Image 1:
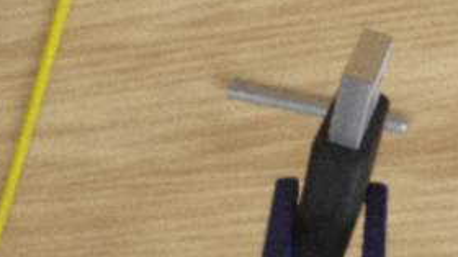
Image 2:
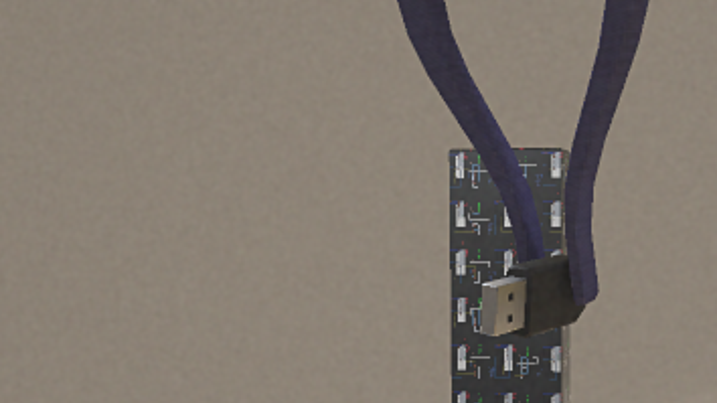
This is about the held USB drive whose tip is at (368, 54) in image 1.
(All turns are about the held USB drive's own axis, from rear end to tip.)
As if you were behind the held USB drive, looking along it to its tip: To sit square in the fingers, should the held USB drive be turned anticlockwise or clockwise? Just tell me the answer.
Clockwise

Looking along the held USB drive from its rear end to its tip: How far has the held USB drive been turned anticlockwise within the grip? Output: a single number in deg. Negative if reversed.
11.7

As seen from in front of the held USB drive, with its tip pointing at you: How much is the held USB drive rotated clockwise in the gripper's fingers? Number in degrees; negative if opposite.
11.7
